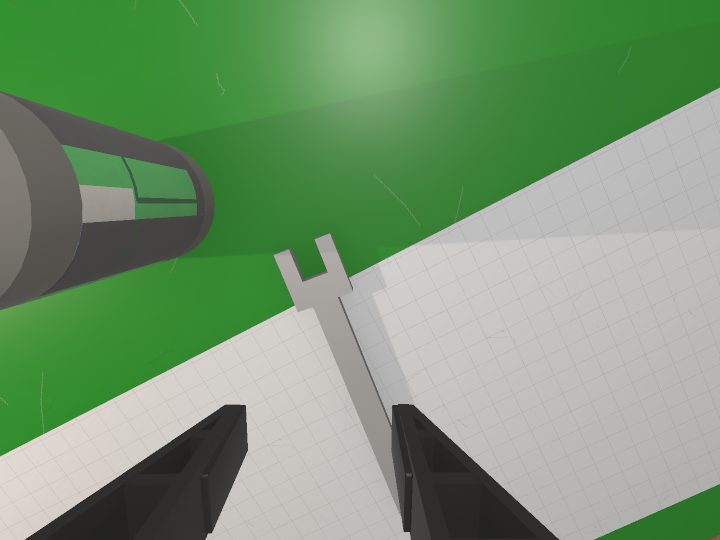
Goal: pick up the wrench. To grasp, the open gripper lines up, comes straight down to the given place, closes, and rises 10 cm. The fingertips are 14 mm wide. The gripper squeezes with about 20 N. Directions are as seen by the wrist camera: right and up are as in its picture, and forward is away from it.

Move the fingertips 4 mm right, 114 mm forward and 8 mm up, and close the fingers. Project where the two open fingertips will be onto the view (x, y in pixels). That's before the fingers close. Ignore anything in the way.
(311, 333) and (382, 333)

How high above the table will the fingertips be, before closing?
6 mm

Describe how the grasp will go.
It's held firmly, and lifts cleanly.
